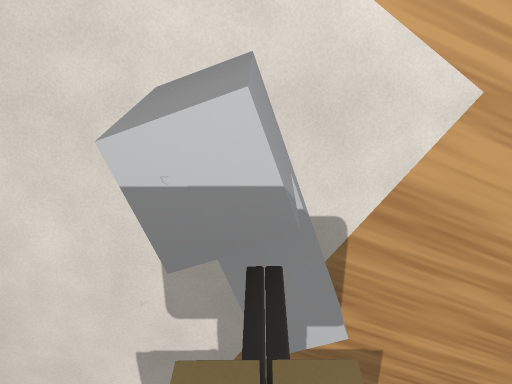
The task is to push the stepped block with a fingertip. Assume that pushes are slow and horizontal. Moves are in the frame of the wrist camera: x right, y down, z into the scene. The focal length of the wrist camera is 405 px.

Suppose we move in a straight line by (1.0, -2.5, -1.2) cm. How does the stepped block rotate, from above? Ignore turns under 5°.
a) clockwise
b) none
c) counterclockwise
c

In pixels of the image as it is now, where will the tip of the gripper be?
(311, 203)
